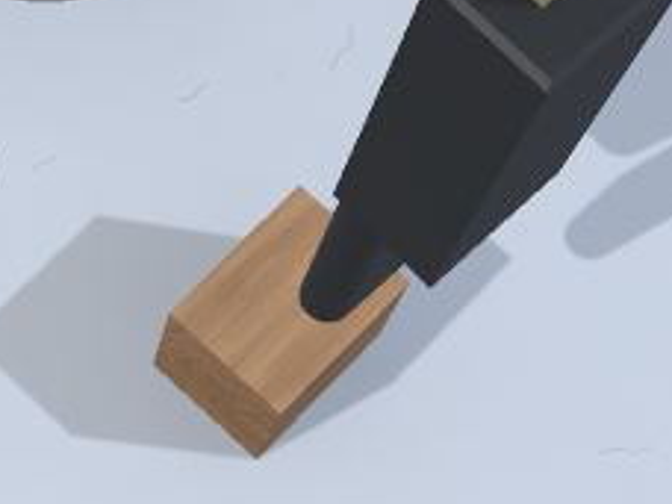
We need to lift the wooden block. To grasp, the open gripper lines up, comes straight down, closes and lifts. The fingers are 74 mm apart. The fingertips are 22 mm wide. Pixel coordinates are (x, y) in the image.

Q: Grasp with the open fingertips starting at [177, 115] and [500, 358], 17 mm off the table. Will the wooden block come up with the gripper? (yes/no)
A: yes
